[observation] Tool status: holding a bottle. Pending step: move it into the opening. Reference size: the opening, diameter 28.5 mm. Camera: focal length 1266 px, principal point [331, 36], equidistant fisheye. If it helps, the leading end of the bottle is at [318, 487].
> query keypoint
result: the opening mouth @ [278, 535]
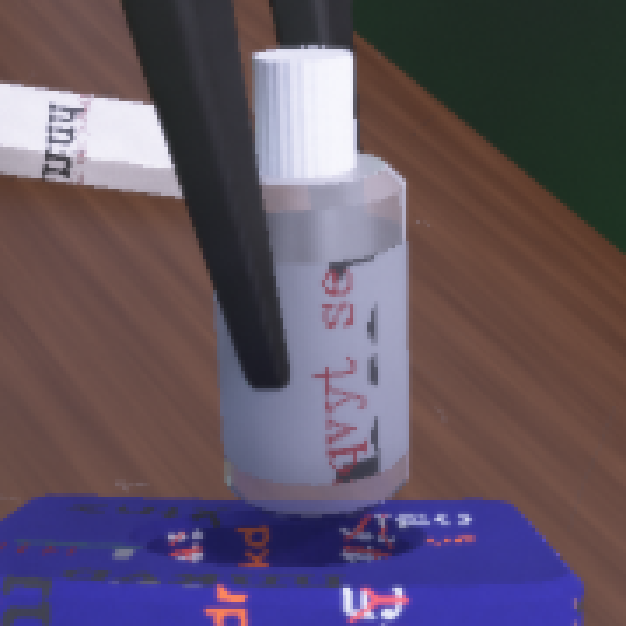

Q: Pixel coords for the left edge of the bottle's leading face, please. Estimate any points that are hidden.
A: [244, 489]
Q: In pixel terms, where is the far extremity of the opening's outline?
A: [280, 512]
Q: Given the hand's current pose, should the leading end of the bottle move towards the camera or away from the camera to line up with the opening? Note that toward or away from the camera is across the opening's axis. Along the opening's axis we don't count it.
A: Towards
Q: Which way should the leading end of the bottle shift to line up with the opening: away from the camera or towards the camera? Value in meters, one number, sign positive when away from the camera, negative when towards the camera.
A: -0.0109
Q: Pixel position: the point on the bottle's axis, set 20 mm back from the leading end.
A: [311, 325]
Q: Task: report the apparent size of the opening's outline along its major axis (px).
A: 269
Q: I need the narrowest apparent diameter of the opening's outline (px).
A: 51
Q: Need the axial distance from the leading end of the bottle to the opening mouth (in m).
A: 0.0036
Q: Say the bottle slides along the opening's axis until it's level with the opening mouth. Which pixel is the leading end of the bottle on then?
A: [318, 517]
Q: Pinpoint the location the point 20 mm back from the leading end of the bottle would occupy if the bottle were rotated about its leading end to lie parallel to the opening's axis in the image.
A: [318, 314]
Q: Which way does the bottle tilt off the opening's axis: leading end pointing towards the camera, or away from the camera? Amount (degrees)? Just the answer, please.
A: 18° away
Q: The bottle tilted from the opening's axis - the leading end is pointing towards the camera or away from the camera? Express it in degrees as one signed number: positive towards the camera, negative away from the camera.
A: -18
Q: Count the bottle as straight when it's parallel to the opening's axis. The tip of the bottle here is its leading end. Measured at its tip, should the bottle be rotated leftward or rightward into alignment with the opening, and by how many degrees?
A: Leftward, 2°
